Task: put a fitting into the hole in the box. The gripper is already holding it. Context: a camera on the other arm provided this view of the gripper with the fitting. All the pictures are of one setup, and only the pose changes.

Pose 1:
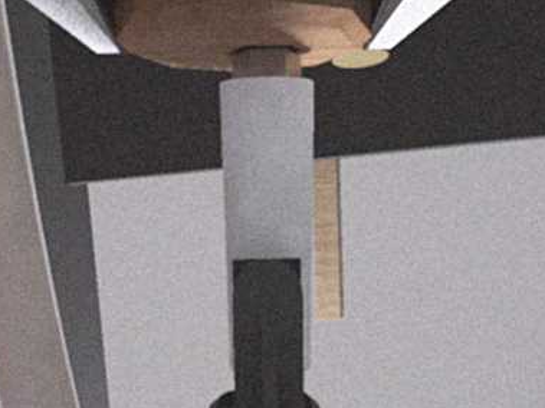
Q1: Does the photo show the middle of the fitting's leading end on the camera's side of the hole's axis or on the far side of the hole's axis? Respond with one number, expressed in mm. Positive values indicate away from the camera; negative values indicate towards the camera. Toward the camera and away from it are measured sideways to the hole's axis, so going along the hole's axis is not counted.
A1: 0.0

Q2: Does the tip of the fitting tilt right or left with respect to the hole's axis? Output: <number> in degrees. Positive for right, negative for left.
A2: 0

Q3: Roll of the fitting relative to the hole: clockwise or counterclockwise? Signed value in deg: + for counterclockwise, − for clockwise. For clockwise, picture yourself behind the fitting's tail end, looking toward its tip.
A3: 0

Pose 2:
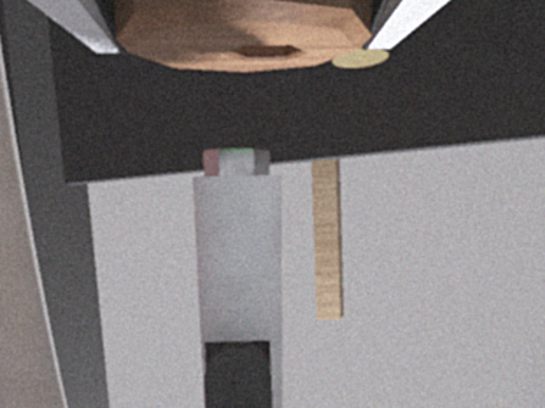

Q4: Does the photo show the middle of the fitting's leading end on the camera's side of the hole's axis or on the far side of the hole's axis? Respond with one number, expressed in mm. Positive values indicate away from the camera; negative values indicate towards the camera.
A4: 0.2

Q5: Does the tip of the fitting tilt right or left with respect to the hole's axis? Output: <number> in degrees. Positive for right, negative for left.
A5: 0

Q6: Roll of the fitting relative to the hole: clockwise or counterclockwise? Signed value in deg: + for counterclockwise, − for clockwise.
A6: 0

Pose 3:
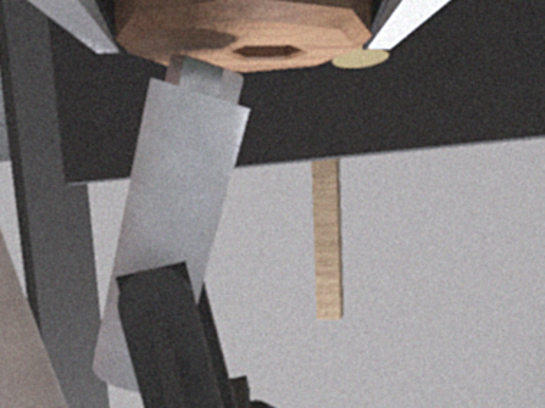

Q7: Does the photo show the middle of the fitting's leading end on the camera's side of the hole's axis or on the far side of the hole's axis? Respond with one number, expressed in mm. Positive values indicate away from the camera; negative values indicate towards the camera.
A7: -9.4

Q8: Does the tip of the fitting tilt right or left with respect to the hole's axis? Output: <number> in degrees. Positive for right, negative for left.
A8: 17

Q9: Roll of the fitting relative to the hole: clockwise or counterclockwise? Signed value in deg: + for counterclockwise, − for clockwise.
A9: 0

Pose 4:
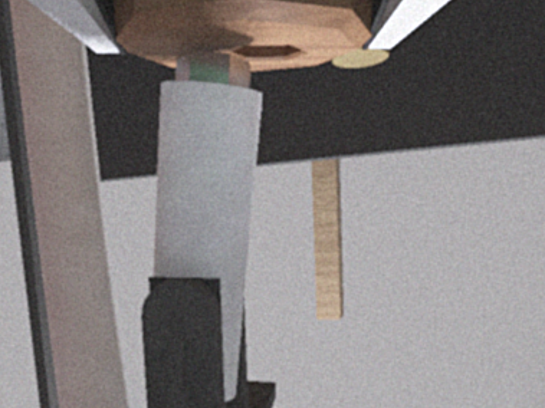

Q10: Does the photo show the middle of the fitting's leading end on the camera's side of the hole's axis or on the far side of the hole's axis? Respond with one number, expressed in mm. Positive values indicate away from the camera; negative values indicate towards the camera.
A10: -8.5

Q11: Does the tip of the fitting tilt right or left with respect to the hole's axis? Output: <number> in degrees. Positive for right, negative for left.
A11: 6

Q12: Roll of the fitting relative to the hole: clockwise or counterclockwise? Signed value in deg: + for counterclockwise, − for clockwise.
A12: 2

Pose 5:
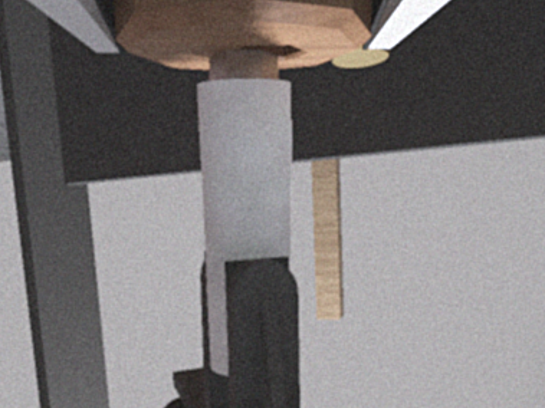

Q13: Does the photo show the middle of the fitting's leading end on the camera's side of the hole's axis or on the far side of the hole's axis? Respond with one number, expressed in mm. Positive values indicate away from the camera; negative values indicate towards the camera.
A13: 0.1

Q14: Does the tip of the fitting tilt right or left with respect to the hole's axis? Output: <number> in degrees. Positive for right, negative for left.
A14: 0

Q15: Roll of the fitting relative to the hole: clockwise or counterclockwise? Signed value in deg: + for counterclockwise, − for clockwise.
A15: -1

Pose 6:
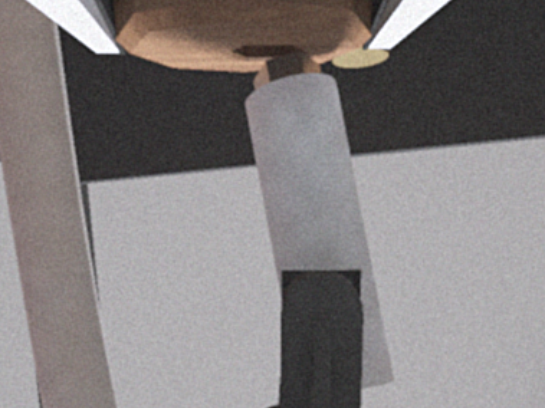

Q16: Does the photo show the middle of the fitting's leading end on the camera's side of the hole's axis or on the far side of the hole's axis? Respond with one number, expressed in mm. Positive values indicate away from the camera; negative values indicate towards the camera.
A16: 3.7

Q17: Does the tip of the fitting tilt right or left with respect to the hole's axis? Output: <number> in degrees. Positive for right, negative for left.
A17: -10

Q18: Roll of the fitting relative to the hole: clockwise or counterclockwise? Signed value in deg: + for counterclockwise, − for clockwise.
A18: 8

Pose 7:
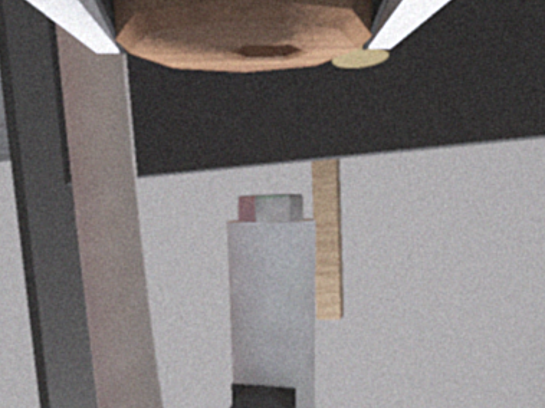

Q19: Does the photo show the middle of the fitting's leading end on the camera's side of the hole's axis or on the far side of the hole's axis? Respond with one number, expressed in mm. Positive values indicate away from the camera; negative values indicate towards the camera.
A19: -1.9

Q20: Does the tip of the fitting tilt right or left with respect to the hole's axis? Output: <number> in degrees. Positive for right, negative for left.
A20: 0

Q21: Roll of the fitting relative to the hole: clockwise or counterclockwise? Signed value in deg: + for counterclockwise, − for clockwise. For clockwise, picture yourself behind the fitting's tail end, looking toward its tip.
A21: -1
